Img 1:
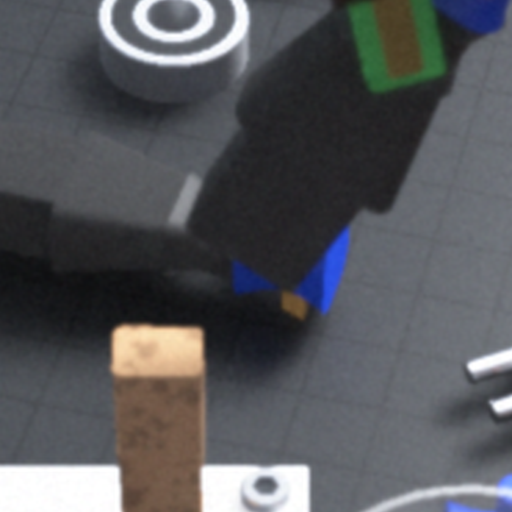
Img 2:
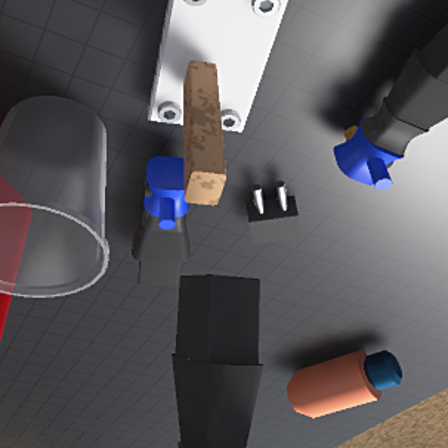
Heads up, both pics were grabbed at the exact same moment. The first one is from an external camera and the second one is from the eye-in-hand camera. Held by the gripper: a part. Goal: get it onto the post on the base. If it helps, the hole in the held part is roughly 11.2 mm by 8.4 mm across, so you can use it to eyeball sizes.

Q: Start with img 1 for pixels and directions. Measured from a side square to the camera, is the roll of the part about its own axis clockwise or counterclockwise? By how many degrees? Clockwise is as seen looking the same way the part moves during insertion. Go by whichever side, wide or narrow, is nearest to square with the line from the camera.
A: Counterclockwise, 10°
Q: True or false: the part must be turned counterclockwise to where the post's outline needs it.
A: True
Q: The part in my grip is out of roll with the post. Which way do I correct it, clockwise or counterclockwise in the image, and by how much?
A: Counterclockwise, by 15°.
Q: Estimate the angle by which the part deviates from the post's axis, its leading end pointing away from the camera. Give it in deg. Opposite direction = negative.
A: -1
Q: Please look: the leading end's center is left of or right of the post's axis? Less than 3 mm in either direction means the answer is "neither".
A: Right
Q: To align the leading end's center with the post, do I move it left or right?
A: Left
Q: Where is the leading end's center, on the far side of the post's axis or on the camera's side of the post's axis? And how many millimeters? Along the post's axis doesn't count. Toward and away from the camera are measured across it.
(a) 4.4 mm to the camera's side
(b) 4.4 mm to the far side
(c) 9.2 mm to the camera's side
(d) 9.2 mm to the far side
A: b
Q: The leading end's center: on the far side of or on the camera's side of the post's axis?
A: Far side
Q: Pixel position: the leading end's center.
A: (248, 233)
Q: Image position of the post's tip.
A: (157, 351)
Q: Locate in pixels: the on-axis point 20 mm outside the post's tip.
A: (154, 228)
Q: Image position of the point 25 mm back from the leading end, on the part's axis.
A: (363, 86)
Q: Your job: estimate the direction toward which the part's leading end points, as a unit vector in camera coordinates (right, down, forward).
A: [-0.52, 0.58, 0.62]
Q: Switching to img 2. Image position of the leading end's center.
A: (218, 277)
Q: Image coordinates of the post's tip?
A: (205, 188)
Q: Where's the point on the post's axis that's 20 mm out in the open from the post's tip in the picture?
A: (208, 269)
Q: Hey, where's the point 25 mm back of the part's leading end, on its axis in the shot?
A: (213, 409)
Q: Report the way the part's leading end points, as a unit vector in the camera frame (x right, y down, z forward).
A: [0.06, -0.94, 0.32]
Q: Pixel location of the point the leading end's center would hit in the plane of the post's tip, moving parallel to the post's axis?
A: (215, 220)
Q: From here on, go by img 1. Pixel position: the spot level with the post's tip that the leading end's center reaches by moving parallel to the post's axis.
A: (247, 323)
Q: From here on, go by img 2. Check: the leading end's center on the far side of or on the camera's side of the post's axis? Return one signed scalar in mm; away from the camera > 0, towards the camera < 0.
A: 11.4
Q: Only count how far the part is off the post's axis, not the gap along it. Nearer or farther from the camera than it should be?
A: farther
